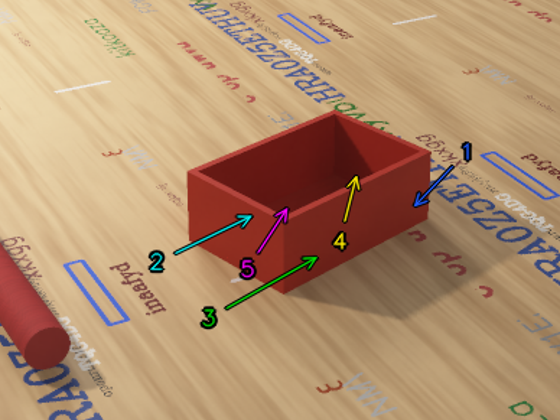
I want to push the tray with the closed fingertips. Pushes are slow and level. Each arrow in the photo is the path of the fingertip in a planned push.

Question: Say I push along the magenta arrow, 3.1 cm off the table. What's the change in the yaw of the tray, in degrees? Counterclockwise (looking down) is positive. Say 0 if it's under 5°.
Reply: 0
